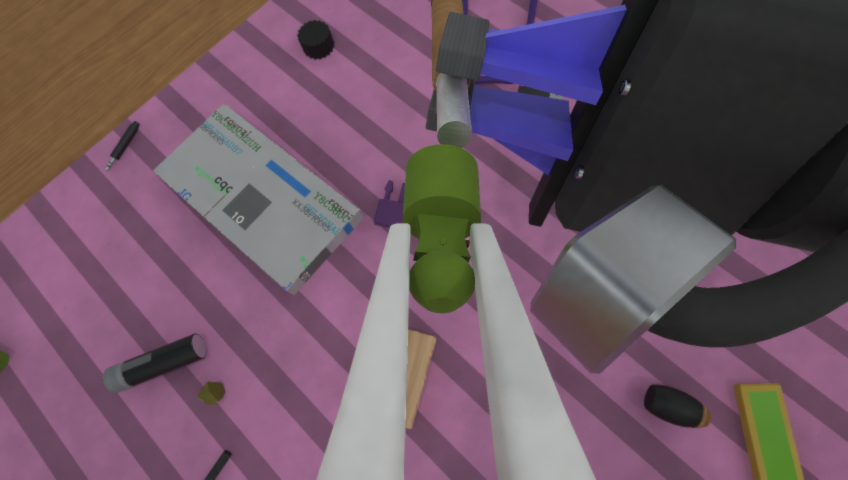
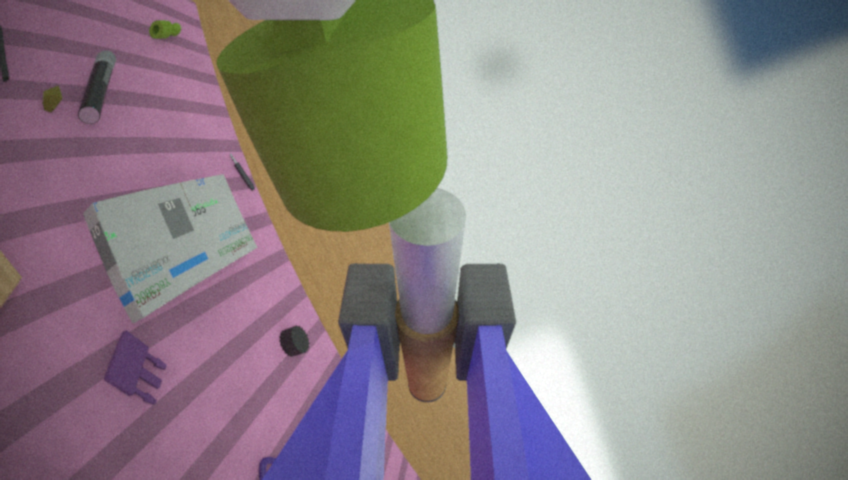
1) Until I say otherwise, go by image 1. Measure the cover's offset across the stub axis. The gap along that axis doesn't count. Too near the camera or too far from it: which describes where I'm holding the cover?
Too far from it.
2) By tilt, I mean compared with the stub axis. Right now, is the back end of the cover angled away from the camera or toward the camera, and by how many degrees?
Away from the camera, 5 degrees
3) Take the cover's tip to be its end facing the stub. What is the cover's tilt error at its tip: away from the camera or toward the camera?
The tip is off by 5° toward the camera.
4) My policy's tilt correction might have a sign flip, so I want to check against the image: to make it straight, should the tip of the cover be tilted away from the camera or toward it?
The tip should be tilted away from the camera.
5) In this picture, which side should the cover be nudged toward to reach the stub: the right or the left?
It should be nudged toward the right.
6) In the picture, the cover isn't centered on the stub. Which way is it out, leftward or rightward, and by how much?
Leftward, 4.3 mm
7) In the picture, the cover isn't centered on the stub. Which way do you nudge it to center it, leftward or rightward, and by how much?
Rightward, 4.3 mm
